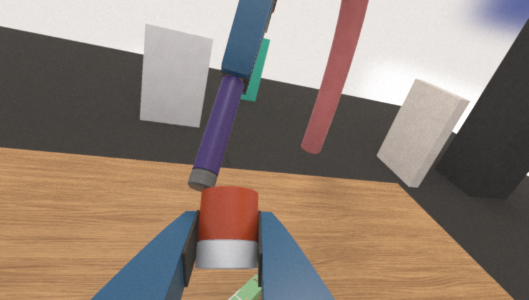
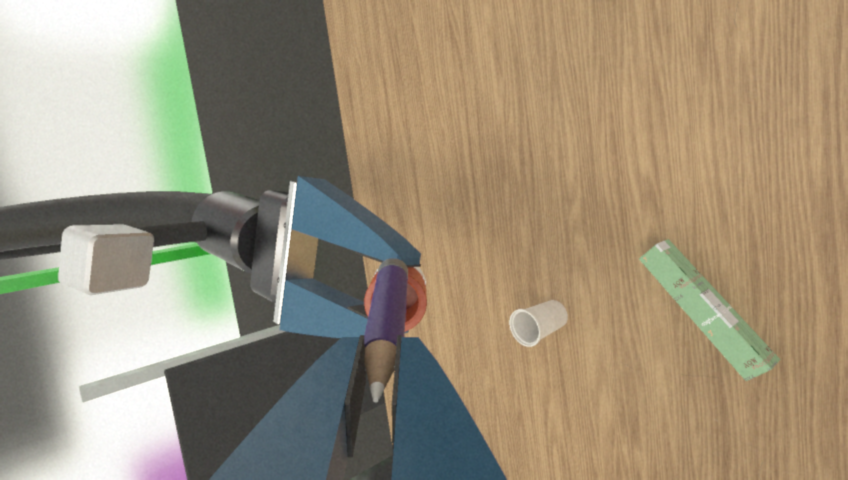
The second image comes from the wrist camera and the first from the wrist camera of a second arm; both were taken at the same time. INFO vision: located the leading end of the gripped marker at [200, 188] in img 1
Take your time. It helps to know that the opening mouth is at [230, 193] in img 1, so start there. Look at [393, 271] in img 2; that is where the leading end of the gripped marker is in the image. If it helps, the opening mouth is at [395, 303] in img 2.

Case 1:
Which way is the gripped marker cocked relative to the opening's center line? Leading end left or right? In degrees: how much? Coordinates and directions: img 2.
0 degrees

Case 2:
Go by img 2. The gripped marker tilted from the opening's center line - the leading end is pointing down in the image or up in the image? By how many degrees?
up, 12 degrees

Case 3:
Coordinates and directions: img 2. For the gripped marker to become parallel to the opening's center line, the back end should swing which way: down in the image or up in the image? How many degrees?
up, 12 degrees

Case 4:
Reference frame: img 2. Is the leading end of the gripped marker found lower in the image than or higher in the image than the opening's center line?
higher

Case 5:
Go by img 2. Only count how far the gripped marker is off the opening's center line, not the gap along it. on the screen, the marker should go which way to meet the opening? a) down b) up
a
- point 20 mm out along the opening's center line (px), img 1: [231, 156]
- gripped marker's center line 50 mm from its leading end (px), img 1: [225, 105]
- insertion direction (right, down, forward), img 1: [0.00, 0.92, -0.38]
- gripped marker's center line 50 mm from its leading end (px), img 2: [385, 329]
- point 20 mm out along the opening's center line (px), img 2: [393, 316]
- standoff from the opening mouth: 1.3 mm
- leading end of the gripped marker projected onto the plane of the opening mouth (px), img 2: [393, 270]
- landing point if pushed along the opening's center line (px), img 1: [199, 191]

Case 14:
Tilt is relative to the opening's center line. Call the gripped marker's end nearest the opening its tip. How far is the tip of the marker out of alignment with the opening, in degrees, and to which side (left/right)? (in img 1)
12 degrees, left

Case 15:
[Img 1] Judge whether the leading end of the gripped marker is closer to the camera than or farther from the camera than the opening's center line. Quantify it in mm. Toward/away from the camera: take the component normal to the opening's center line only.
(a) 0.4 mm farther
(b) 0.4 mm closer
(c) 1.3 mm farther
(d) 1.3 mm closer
d

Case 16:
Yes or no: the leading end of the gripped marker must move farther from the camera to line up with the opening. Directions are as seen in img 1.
yes
